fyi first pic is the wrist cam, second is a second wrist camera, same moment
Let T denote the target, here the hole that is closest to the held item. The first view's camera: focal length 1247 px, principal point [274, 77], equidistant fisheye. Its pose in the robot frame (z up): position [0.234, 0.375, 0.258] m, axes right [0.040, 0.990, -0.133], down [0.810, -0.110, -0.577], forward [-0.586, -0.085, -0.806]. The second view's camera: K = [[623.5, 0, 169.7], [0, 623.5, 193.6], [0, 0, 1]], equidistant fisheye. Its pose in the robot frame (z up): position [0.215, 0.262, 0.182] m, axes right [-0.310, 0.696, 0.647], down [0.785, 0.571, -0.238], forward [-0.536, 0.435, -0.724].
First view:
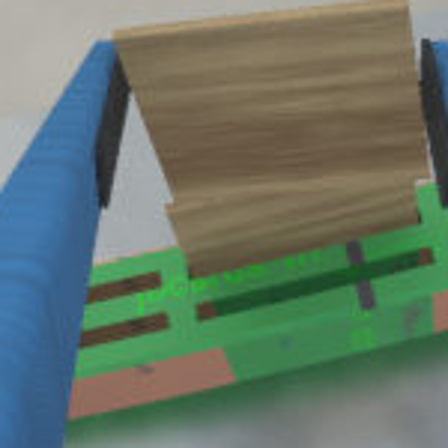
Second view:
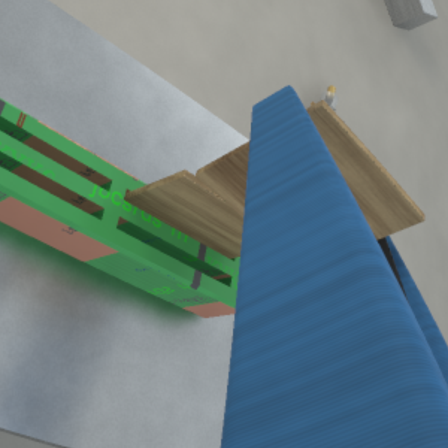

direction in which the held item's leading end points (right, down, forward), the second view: [-0.66, 0.36, 0.66]
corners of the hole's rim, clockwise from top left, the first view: [193, 304], [430, 245], [435, 263], [196, 322]
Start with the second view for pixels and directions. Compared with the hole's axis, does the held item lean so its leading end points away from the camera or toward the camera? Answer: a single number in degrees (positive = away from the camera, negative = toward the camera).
-4
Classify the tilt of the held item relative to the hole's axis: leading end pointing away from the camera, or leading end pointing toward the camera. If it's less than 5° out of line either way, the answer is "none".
none
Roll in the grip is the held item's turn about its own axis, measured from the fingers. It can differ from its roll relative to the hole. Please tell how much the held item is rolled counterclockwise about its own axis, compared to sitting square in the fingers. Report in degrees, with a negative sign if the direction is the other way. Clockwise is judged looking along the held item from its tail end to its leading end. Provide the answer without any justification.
-1
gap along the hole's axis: 28 mm
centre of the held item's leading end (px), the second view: [252, 222]
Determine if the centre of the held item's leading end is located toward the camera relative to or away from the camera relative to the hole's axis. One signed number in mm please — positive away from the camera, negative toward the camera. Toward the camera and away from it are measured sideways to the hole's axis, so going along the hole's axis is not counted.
5
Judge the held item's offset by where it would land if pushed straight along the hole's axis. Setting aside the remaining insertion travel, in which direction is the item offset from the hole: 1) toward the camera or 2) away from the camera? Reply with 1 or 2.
2
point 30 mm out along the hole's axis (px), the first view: [296, 209]
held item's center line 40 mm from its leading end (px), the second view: [370, 168]
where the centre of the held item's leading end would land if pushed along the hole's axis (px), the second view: [186, 241]
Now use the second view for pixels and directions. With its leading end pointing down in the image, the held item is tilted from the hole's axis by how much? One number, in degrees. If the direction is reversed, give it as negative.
7
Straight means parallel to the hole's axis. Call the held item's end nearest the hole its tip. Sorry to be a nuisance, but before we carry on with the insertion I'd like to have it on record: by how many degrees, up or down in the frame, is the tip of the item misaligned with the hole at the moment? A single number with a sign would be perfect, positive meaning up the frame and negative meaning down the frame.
-7°
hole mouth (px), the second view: [178, 254]
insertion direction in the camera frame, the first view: [0.13, 0.58, 0.81]
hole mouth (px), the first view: [314, 284]
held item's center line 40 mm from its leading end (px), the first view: [260, 28]
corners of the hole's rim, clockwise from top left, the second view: [119, 216], [232, 276], [230, 287], [116, 228]
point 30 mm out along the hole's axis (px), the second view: [250, 235]
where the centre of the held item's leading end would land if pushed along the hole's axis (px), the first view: [317, 258]
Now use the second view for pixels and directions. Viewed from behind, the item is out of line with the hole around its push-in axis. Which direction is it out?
Clockwise
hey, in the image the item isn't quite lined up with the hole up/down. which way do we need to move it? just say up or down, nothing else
down
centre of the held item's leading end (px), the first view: [301, 187]
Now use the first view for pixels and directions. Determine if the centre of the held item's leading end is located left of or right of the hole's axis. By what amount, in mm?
right, 2 mm
